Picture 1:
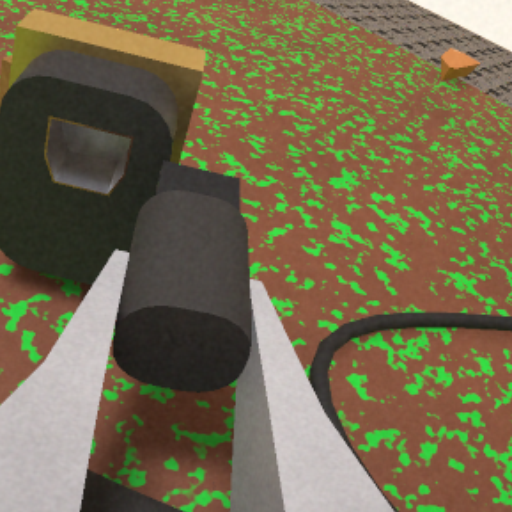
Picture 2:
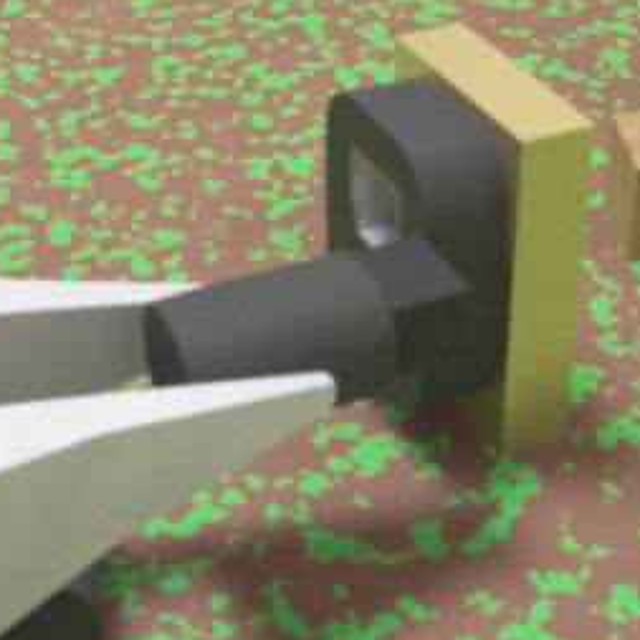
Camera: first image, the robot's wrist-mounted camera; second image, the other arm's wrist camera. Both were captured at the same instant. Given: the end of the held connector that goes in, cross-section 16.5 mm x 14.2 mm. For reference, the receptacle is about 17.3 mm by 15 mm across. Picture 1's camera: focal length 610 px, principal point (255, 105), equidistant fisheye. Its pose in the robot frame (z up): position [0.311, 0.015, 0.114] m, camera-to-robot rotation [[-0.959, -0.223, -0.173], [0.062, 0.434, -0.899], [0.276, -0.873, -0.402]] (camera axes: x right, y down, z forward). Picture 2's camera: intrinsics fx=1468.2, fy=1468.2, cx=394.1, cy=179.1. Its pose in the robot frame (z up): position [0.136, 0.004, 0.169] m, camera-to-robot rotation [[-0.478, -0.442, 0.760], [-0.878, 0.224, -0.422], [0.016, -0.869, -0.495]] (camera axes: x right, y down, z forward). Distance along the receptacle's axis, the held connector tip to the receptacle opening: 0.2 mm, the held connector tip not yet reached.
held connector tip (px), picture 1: (193, 195)
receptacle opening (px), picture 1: (85, 158)
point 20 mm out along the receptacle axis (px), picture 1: (63, 213)
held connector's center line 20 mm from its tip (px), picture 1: (188, 254)
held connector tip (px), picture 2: (443, 299)
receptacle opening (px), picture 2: (375, 210)
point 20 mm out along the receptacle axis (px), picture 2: (264, 237)
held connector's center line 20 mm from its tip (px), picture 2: (326, 331)
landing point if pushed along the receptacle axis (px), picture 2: (444, 299)
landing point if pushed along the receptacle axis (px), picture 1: (193, 195)

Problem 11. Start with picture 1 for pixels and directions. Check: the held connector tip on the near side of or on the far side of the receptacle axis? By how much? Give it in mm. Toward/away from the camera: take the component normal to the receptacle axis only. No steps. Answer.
2.1 mm to the far side

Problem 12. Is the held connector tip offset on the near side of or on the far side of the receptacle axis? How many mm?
2.1 mm to the far side

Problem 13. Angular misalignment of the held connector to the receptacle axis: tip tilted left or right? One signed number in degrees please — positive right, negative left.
0
